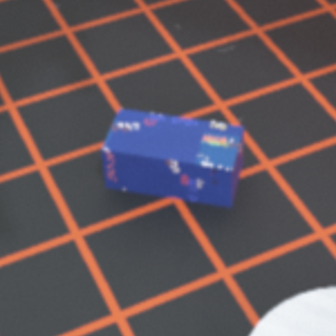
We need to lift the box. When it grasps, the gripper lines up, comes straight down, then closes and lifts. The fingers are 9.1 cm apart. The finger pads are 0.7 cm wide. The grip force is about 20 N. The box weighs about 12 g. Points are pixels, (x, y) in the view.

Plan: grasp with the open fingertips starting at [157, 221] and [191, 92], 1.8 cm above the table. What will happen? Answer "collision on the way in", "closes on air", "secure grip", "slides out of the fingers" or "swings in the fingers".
secure grip
